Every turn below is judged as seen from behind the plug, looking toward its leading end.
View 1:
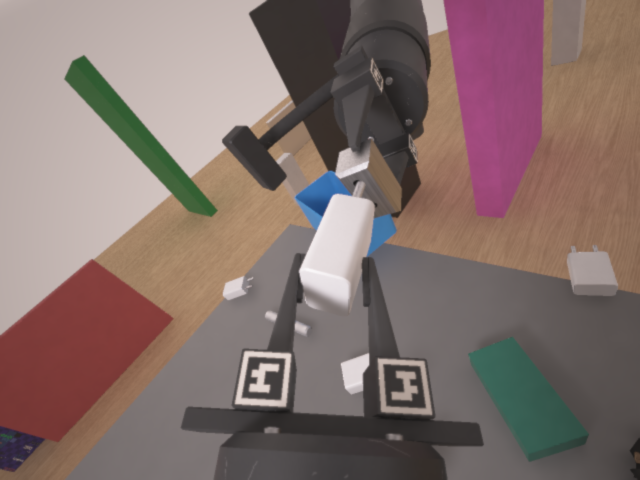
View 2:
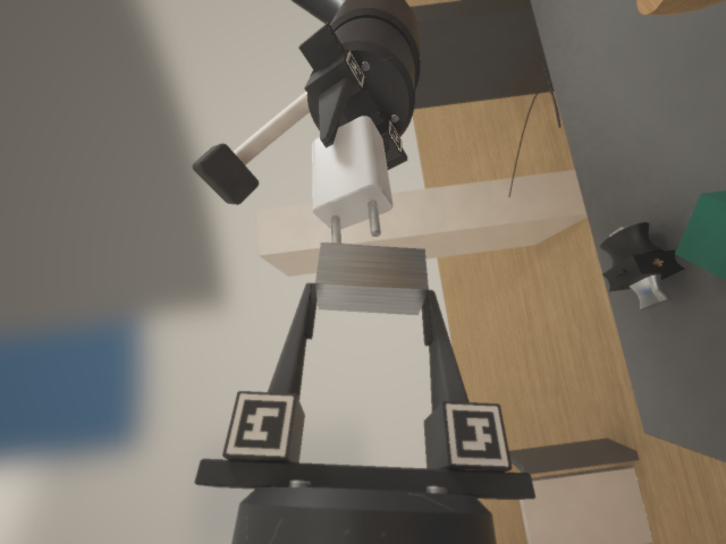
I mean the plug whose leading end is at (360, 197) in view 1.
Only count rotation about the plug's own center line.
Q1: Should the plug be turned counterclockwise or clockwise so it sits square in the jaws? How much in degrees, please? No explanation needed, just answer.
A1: 6° clockwise

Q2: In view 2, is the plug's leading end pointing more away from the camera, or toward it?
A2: Toward
